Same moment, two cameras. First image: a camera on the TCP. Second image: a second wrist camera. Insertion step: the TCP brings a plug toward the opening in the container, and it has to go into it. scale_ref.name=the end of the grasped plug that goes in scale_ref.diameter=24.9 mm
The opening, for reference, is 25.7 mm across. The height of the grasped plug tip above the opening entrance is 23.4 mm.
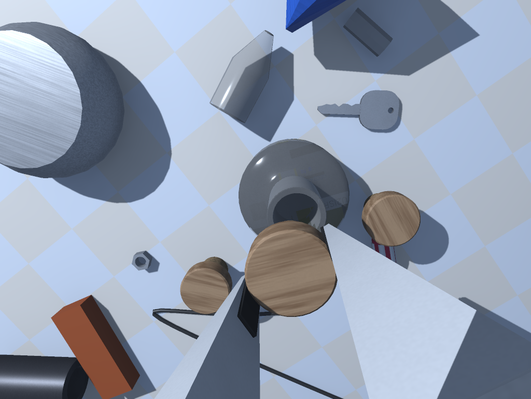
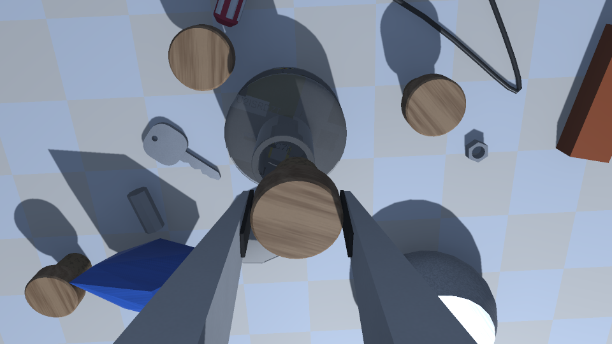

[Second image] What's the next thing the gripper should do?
Move the plug 6.5 mm to the left and 3.2 mm further from the camera. Then push it straight in.
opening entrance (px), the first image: (296, 216)
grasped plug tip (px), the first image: (290, 242)
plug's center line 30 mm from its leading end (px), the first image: (290, 266)
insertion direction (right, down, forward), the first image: [0.04, -0.22, 0.97]
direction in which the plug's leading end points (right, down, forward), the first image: [0.06, -0.21, 0.98]
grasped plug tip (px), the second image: (296, 178)
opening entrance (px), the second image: (283, 165)
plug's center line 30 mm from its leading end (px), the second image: (296, 210)
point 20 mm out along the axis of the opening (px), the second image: (281, 181)
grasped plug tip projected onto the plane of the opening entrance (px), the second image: (296, 160)
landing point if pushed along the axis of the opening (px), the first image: (289, 227)
